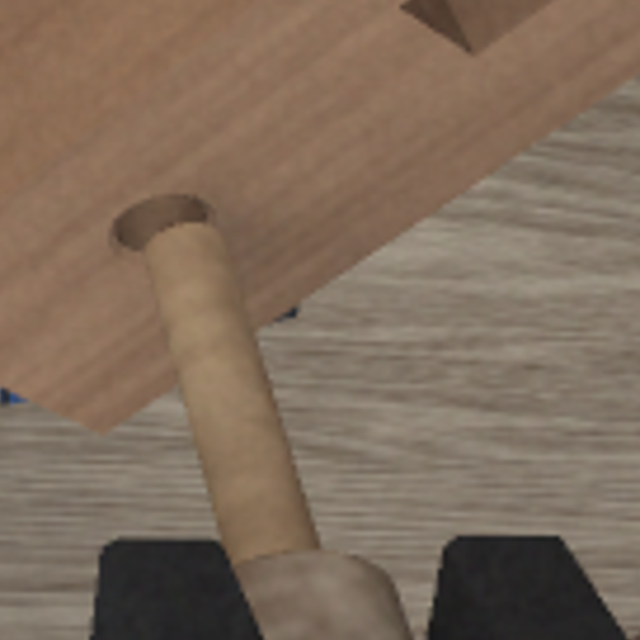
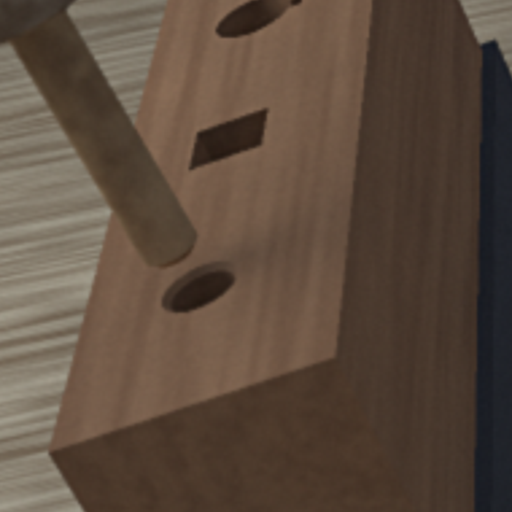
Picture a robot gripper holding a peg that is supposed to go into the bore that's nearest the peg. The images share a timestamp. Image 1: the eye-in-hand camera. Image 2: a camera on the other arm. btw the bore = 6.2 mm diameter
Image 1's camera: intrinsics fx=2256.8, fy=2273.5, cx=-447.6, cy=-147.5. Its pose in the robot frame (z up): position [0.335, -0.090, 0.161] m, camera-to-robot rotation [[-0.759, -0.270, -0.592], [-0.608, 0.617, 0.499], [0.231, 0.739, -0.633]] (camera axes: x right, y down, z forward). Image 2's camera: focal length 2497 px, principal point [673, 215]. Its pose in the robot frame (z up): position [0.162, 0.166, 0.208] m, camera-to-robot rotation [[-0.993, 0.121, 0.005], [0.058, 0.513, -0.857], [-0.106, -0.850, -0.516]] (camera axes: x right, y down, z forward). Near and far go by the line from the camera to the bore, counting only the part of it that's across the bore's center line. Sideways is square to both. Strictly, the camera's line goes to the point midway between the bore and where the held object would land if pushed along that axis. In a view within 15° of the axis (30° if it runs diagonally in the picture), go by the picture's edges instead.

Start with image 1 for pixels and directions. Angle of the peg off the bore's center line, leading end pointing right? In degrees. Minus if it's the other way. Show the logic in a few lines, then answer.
Leading end at [181, 239]
20 mm back along its center line: [258, 502]
If it were straight, that would be at [268, 504]
The difference has a component of 8.8 px left
At about 17.18 px/mm, that's 8.8 / 17.18 = 0.5 mm
Its tail end leans asin(0.5 / 20) = 1° that way, so its leading end points right
Final answer: 1

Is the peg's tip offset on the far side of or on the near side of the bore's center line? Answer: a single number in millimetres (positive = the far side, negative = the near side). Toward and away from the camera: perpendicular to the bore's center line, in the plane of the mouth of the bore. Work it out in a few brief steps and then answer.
Image 1: leading end at [181, 239], bore at [162, 230]
Image 2: leading end at [174, 254], bore at [199, 286]
Let g be the gap along the axis, d the offset away from image 1's camera, and s the offset to the right in image 1
s ≈ 1.0 mm
In image 1 it looks 0.9 mm out along the axis: 0.8 g + 0.6 d = 0.9
In image 2 it looks 3.6 mm out along the axis: 0.89 g - 0.35 d + 0.28 s = 3.6
Solving: g = 2.8 mm, d = -2.3 mm
Final answer: -2.3
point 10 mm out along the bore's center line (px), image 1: [201, 352]
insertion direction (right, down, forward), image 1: [-0.05, -0.66, 0.75]
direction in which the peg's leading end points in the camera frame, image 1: [-0.02, -0.65, 0.76]
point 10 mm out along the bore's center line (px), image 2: [150, 196]
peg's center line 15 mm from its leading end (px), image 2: [93, 119]
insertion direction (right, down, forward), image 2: [0.33, 0.80, 0.50]
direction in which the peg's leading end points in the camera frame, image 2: [0.36, 0.78, 0.51]
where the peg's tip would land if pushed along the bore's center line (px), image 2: [188, 279]
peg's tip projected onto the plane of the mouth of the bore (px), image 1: [171, 206]

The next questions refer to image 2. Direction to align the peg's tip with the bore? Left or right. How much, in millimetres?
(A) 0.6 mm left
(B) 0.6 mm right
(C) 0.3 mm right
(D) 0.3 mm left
B

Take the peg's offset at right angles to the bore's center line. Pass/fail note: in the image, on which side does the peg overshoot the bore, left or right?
Left
